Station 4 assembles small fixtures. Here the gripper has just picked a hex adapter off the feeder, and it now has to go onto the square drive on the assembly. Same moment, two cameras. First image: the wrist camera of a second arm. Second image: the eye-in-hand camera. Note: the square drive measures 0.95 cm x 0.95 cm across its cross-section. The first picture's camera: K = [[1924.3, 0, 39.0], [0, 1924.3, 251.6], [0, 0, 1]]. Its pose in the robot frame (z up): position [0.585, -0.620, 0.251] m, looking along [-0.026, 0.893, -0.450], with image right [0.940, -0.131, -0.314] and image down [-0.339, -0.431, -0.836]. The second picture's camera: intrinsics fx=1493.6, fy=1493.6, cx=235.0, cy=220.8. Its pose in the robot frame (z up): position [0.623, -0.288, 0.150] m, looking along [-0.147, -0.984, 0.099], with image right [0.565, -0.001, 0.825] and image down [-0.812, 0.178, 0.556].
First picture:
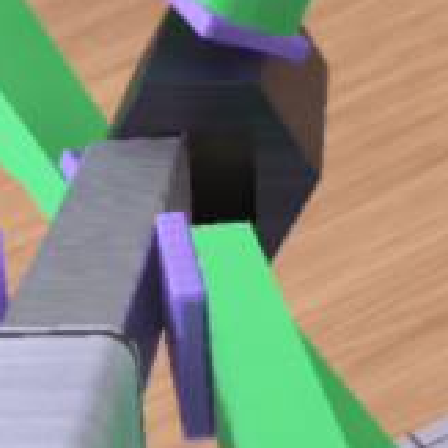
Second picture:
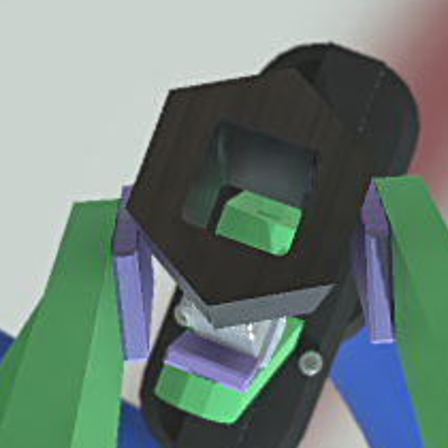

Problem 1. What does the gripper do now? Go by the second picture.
Move the hex adapter 2.0 mm left and 5.5 mm down in the image. Then slide it straight on.
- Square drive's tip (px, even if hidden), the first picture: (142, 182)
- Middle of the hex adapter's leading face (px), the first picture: (203, 180)
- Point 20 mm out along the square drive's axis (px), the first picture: (164, 125)
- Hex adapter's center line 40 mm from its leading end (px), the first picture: (230, 69)
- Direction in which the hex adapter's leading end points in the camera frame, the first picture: [-0.16, 0.35, -0.92]
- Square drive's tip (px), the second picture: (230, 285)
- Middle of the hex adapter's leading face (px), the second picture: (248, 237)
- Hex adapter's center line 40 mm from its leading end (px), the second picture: (251, 186)
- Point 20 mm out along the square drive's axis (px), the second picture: (226, 266)
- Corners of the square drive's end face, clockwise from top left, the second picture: (211, 241), (275, 266), (250, 330), (186, 305)
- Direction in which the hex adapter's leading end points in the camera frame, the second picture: [0.00, 0.12, 0.99]
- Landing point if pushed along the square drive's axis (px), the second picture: (248, 237)
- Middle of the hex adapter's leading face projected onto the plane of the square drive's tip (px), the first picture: (203, 181)
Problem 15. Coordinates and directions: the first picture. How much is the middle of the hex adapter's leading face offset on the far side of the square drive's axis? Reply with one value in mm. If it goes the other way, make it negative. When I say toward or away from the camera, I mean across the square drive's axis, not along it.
-2.1
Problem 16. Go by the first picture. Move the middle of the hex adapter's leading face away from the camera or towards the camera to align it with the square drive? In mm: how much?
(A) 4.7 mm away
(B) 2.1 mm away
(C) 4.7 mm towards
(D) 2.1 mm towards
B
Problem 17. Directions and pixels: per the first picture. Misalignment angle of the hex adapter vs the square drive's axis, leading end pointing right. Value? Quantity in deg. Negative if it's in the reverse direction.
+1
